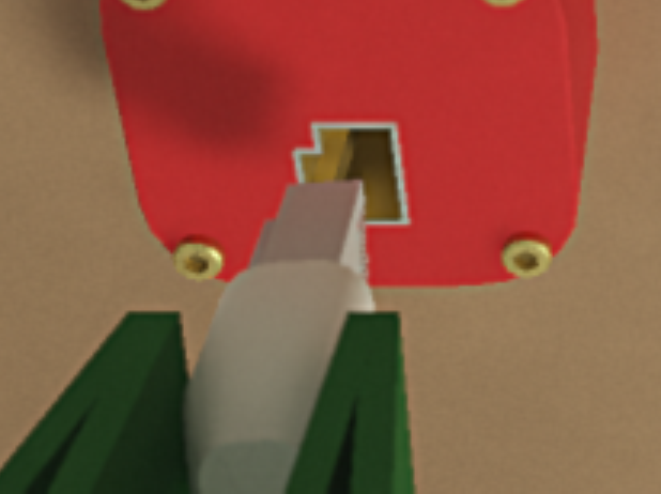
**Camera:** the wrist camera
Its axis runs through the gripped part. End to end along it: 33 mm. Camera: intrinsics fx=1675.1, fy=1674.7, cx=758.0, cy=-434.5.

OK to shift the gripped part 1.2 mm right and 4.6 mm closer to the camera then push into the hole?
No. That move goes the wrong way. Swing the gripped part's back end 16° farther from the camera, pivoting on its leading end. Move the gripped part 1.2 mm right and 4.6 mm farther from the camera. Then slide it straight in.
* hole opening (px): (361, 174)
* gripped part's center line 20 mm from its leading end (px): (288, 378)
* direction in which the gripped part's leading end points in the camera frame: [-0.09, -0.16, 0.98]
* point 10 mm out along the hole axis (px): (338, 254)

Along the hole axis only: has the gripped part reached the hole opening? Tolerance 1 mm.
no
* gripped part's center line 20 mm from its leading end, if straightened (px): (271, 433)
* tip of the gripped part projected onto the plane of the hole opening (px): (359, 138)
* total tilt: 16°
